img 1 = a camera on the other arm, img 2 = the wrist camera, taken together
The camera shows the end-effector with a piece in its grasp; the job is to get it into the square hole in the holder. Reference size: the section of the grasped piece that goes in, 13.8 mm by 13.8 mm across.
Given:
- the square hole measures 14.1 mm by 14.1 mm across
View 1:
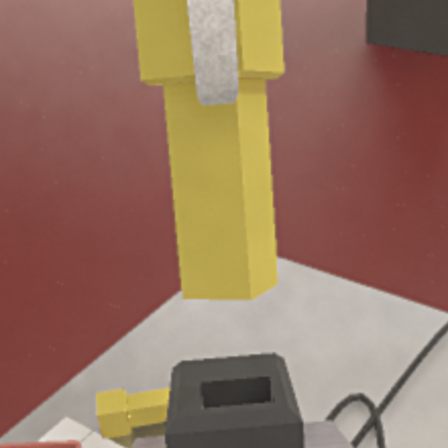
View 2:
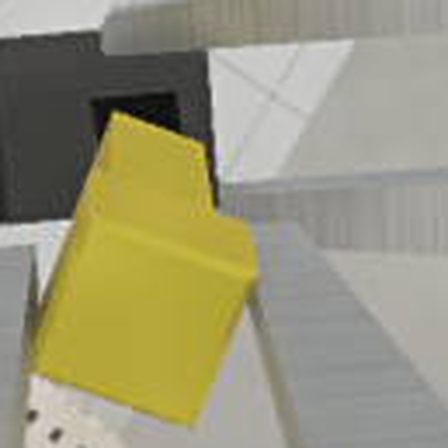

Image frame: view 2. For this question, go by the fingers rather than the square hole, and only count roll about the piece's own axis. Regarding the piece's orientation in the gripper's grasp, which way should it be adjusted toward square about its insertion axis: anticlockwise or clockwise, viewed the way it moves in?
Anticlockwise

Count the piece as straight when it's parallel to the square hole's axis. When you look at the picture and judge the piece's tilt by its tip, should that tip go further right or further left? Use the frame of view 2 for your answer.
The tip should go further left.

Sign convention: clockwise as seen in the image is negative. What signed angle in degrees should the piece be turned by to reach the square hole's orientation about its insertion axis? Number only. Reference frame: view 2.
25.5

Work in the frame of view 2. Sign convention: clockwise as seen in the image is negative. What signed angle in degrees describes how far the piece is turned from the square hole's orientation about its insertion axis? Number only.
-25.5

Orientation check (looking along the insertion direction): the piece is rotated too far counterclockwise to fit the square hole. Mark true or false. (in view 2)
False

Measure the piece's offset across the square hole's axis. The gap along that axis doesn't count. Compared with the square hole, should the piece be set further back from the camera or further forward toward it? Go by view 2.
Further back
